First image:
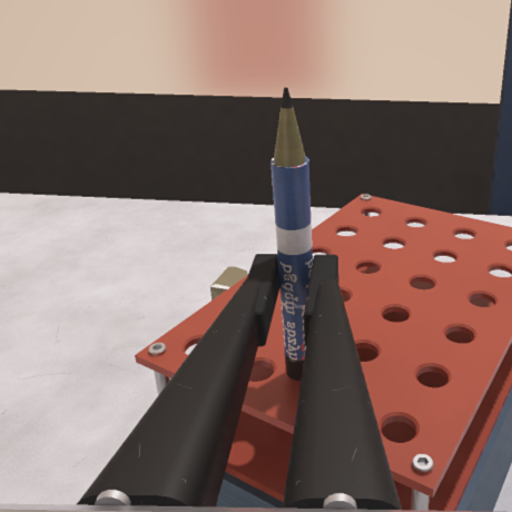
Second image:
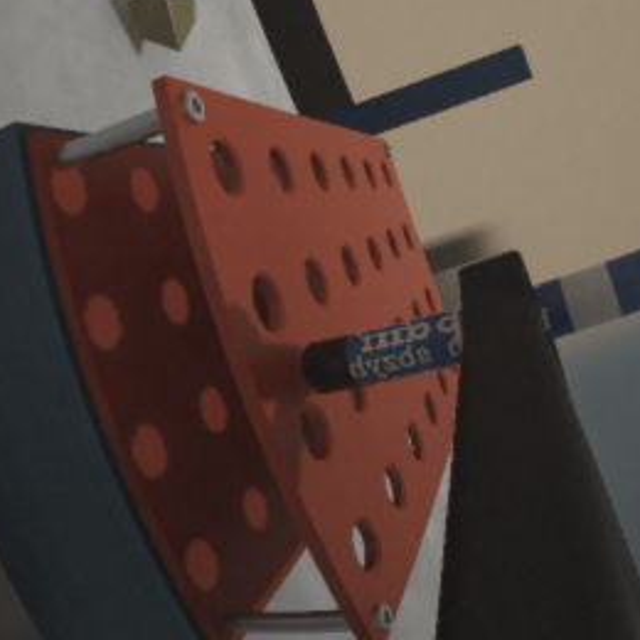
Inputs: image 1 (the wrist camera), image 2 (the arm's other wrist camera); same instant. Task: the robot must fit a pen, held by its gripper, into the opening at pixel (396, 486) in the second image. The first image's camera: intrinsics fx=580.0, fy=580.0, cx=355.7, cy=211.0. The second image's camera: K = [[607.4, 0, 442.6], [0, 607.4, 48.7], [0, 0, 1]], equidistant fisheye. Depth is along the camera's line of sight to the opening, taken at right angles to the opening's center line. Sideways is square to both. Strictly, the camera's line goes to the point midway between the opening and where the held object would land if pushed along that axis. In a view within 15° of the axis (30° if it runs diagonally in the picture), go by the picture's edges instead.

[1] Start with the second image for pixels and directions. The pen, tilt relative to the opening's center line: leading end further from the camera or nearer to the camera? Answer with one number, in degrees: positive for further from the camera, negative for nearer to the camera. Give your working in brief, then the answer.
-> If it were straight, the pen would be seen about 66° from end-on
It's seen about 63° from end-on
Its rear end leans 66 - 63 = 3° nearer to the camera, so its leading end points further from the camera
Answer: 3
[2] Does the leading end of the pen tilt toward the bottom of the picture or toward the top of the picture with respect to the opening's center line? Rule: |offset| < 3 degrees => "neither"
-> neither
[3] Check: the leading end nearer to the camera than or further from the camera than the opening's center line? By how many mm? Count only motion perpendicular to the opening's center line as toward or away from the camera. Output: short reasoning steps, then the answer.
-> The second image: leading end at [312, 369], opening at [396, 486]
The first image: leading end at [301, 371], opening at [432, 374]
Let g be the gap along the axis, d the offset away from the second image's camera, and s the offset downward in the second image
s ≈ -28.5 mm
In the second image it looks -10.6 mm out along the axis: 0.94 g + 0.34 d + 0.03 s = -10.6
In the first image it looks -43.2 mm across the axis (right is positive): 0.63 d + 0.78 s = -43.2
Solving: g = 1.7 mm, d = -33.3 mm
Answer: nearer, 33.3 mm
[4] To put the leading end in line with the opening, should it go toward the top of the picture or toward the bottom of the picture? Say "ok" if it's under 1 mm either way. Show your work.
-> Leading end at [312, 369], opening at [396, 486]
Gap along the axis ≈ 1.7 mm
Pushed straight in, it lands at [304, 371]
Its miss has a component of 129.7 px toward the top of the picture
Scale that way ≈ 4.55 px/mm
Offset = 129.7 / 4.55 = 28.5 mm
Answer: down
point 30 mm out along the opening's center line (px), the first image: [438, 299]
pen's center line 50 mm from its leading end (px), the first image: [294, 242]
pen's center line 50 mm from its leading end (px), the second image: [574, 302]
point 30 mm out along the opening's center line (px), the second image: [522, 456]
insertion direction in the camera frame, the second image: [-0.94, 0.35, 0.06]
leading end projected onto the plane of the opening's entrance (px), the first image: [301, 375]
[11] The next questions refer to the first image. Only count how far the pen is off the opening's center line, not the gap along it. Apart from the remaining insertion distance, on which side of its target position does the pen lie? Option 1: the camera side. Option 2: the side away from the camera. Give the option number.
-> 1
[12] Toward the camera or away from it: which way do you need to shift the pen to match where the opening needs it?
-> Away
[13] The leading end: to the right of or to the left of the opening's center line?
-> left
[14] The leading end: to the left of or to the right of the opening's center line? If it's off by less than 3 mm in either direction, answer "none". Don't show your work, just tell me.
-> left
